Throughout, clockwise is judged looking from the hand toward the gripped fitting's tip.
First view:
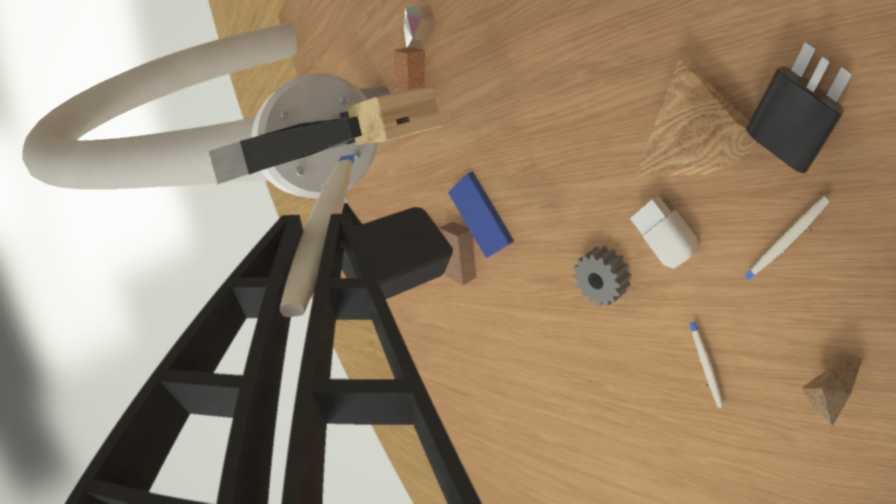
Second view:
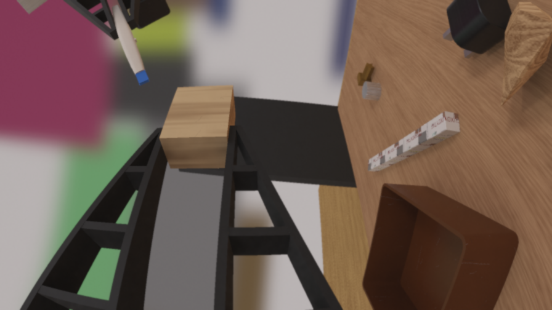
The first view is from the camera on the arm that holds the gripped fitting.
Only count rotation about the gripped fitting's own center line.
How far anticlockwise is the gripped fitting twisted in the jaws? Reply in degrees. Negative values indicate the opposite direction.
+9
